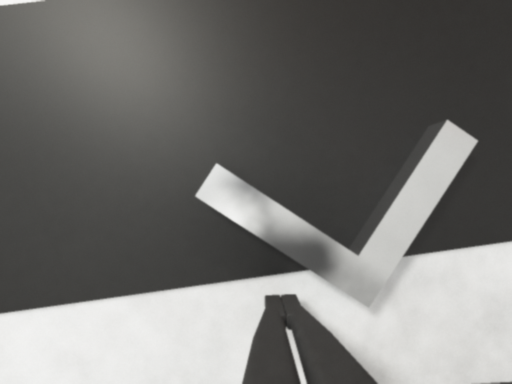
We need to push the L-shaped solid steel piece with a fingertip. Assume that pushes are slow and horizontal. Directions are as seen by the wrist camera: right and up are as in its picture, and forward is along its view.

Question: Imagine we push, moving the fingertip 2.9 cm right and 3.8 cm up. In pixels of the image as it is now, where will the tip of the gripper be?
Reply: (325, 242)

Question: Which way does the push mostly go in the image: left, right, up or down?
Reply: up

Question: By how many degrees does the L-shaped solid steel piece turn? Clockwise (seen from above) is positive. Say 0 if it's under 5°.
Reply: 0
